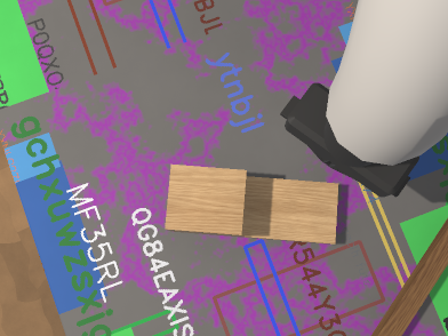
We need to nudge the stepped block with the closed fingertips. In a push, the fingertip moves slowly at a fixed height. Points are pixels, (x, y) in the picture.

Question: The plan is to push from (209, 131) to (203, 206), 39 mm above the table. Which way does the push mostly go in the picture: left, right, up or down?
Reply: down

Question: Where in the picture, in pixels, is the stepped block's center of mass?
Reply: (232, 204)

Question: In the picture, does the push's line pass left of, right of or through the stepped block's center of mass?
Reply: Left of it

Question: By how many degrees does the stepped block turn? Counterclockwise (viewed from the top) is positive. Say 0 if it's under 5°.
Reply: 25
